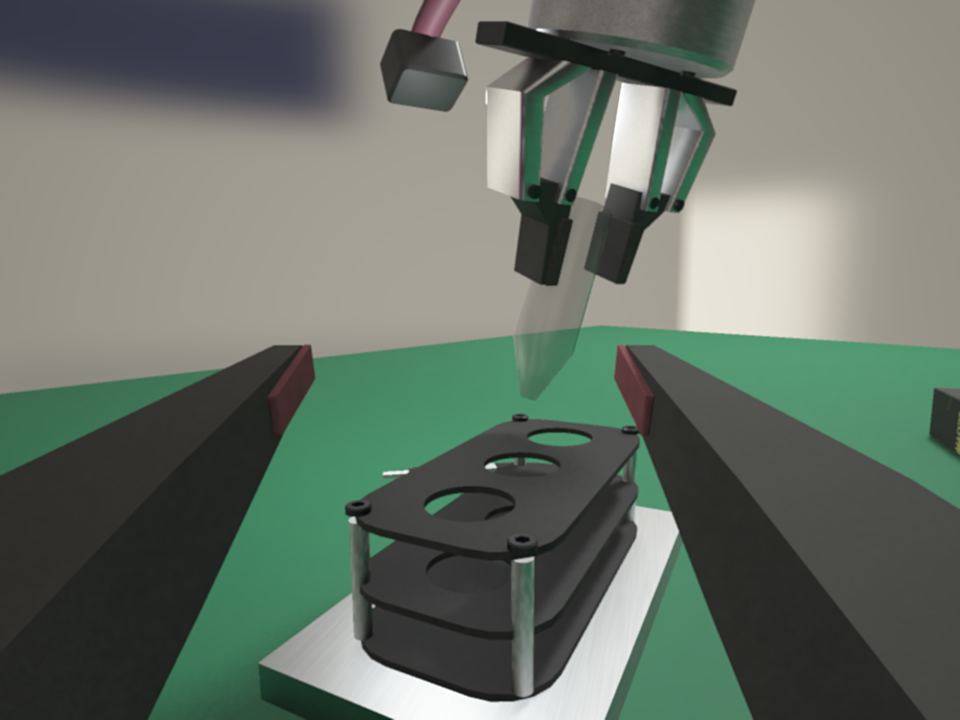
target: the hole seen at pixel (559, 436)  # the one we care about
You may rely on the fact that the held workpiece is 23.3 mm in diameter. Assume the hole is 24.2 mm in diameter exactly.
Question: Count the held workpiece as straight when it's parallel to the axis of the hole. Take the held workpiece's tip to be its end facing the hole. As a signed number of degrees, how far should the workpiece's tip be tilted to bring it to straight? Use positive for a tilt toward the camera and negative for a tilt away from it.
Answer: -14°
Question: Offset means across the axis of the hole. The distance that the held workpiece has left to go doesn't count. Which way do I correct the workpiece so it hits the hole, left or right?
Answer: right
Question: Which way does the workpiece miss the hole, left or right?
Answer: left
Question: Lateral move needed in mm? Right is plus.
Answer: 12 mm
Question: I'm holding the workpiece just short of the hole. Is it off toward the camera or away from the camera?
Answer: It's off away from the camera.
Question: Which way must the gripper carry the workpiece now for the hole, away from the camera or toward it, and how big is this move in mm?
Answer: Toward the camera, 4 mm.
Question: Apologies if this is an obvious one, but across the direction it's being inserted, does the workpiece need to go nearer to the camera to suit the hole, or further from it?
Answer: nearer
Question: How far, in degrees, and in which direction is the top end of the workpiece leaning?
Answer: 15° to the right
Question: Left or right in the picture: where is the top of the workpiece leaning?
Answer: Right
